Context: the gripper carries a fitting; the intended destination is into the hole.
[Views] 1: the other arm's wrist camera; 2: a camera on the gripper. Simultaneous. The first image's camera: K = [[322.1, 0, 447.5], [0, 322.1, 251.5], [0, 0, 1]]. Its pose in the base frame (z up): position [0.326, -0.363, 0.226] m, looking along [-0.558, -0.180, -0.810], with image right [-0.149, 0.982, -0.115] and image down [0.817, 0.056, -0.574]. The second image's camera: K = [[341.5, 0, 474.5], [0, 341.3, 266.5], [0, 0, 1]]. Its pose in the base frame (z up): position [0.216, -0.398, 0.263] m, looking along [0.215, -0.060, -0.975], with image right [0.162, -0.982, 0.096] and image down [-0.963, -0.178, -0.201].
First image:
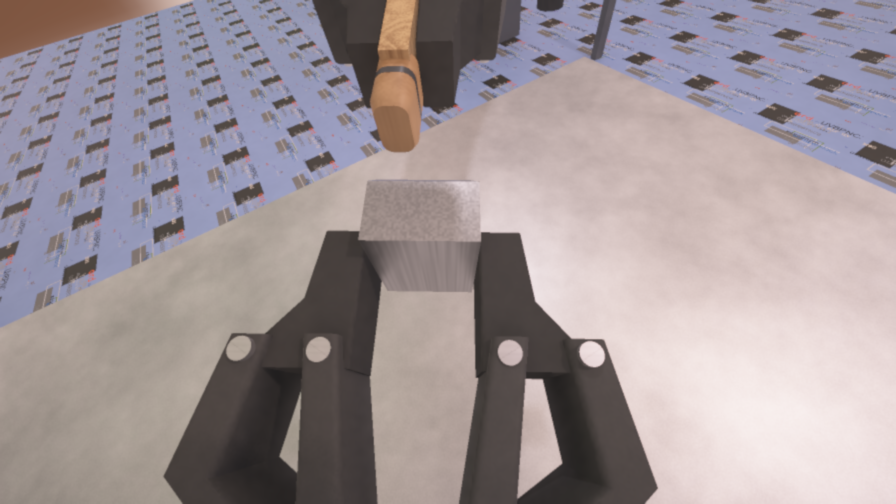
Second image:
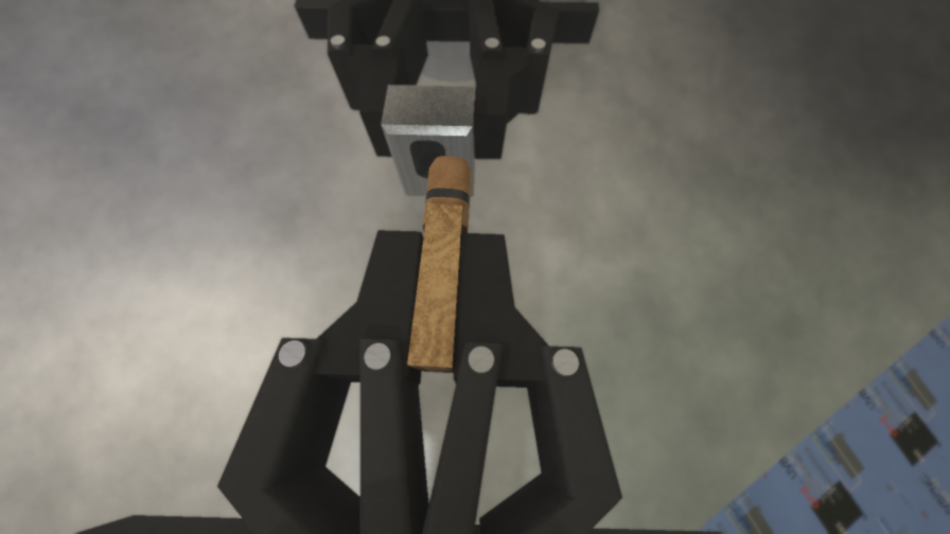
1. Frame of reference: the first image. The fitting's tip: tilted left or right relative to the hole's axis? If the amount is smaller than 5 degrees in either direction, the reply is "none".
none

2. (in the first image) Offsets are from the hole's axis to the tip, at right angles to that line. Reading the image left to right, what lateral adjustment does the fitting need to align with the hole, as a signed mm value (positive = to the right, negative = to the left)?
+11 mm

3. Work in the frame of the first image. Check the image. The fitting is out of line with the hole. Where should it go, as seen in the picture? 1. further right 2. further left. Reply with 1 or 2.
1

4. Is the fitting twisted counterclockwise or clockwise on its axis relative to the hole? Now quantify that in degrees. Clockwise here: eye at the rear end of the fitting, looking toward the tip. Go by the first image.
3 degrees clockwise

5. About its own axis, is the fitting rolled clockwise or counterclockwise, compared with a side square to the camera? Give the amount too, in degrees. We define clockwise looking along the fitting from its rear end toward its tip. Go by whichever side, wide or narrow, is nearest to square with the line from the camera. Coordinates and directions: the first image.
18 degrees clockwise

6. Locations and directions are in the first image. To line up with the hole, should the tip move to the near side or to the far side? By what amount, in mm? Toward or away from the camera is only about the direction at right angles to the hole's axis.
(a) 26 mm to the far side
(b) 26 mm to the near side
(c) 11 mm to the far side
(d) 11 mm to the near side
c

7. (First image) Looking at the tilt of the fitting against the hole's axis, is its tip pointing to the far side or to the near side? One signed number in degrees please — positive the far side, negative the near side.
-2
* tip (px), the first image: (394, 130)
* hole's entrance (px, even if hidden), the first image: (429, 205)
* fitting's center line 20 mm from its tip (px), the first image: (402, 79)
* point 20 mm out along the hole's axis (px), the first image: (432, 148)
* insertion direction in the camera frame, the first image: [-0.02, 0.91, -0.42]
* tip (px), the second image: (451, 174)
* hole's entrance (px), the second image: (429, 161)
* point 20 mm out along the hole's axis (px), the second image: (423, 216)
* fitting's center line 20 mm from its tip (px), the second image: (445, 243)
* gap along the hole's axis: 14 mm
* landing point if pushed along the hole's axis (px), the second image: (454, 132)
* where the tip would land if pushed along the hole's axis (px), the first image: (389, 176)

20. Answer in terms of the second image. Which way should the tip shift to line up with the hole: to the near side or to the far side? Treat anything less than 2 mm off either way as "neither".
far side
